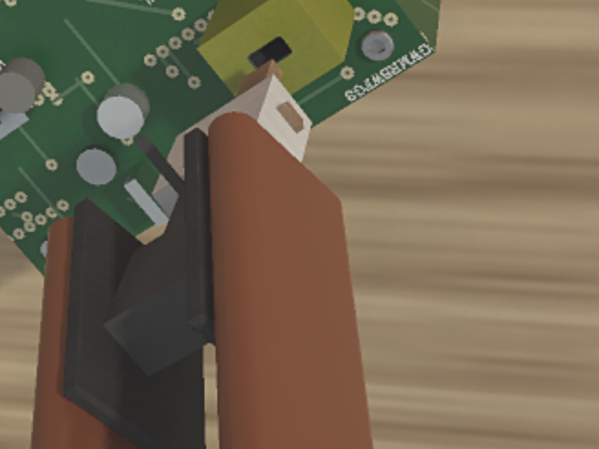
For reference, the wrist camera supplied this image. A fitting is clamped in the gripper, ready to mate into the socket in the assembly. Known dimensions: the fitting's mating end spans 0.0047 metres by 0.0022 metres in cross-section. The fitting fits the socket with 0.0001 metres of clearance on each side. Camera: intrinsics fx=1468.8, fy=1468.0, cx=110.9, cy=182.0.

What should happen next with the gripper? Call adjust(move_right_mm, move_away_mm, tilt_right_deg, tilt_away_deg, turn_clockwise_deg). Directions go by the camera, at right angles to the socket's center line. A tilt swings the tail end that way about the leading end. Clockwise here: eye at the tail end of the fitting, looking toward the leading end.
adjust(0.0, 0.0, 0, 0, 0)

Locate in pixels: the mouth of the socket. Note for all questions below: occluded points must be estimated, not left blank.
(269, 54)

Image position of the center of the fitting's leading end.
(263, 73)

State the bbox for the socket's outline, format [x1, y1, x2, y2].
[248, 37, 291, 72]

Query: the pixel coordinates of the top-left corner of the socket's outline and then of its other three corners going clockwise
(248, 57), (279, 37), (291, 52), (259, 72)

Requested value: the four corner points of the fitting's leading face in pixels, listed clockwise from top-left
(245, 76), (271, 59), (280, 70), (254, 87)

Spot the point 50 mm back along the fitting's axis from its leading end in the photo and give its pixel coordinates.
(186, 290)

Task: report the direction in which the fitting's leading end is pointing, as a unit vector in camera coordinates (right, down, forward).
[0.23, -0.47, 0.85]

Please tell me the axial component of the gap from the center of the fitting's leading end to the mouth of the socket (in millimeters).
5.8 mm

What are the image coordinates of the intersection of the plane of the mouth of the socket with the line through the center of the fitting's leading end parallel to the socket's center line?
(269, 54)
